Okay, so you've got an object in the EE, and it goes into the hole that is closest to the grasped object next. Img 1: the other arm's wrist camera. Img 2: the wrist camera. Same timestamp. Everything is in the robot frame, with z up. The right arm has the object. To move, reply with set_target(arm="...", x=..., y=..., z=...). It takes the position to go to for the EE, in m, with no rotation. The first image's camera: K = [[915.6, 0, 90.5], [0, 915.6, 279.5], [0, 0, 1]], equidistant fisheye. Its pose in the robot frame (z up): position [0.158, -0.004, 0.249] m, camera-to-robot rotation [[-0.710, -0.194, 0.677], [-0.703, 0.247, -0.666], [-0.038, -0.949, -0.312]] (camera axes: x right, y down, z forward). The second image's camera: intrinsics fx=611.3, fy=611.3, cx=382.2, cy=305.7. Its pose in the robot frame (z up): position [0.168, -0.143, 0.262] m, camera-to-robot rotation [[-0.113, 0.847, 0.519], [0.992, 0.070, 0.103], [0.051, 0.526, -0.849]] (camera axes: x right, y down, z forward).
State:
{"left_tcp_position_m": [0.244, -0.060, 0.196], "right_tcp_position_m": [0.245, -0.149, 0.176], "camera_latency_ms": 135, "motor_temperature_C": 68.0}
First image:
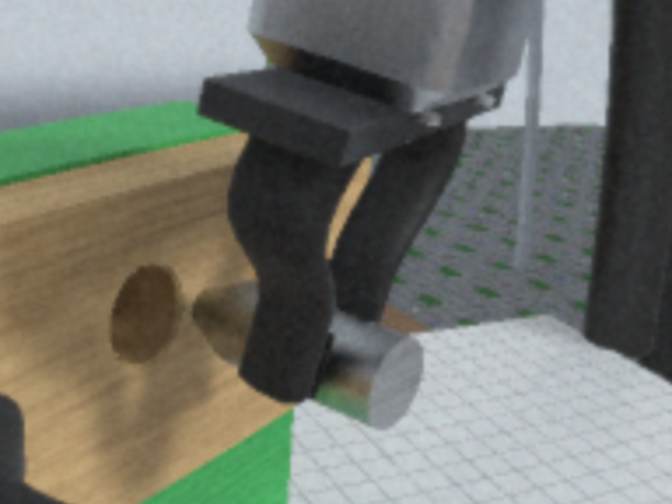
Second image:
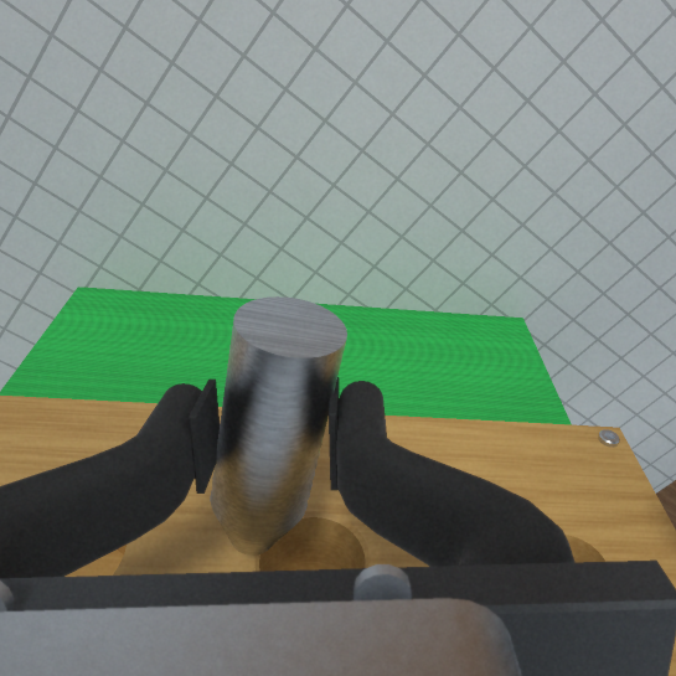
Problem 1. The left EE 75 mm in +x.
set_target(arm="left", x=0.319, y=-0.060, z=0.196)

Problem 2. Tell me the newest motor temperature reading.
68.0 C

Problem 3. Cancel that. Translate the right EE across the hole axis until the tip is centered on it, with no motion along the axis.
set_target(arm="right", x=0.245, y=-0.137, z=0.176)
